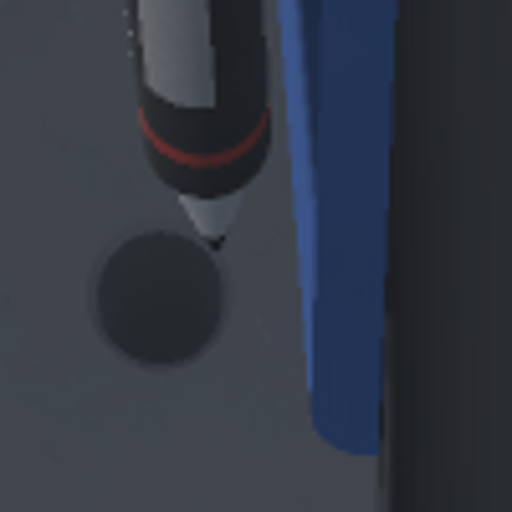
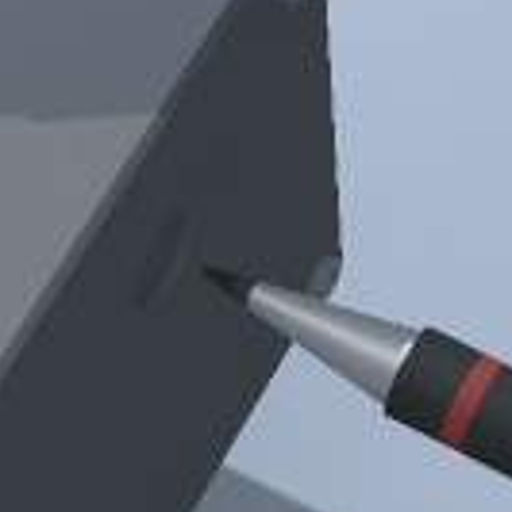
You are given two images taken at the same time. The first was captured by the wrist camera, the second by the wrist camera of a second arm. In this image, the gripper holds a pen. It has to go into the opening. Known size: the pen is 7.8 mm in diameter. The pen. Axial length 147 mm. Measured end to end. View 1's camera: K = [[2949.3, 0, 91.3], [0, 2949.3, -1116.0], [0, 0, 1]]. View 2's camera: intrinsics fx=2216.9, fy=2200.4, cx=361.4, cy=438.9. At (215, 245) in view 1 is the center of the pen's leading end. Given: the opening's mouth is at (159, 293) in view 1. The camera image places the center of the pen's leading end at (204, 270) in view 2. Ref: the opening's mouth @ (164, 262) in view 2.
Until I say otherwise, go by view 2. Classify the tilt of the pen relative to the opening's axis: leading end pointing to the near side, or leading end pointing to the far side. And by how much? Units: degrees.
0 degrees

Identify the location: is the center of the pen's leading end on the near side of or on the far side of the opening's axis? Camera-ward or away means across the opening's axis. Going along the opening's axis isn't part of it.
far side

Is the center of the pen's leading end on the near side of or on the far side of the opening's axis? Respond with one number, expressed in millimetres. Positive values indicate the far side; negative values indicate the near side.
4.3
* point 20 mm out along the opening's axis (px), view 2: (394, 371)
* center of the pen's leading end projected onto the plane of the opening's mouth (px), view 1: (216, 256)
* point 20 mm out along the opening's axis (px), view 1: (145, 167)
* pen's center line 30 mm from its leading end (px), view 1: (199, 52)
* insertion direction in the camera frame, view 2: [-0.88, -0.43, 0.18]
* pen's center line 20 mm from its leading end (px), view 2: (427, 380)
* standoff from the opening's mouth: 1.9 mm
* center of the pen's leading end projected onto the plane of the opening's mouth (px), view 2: (183, 260)
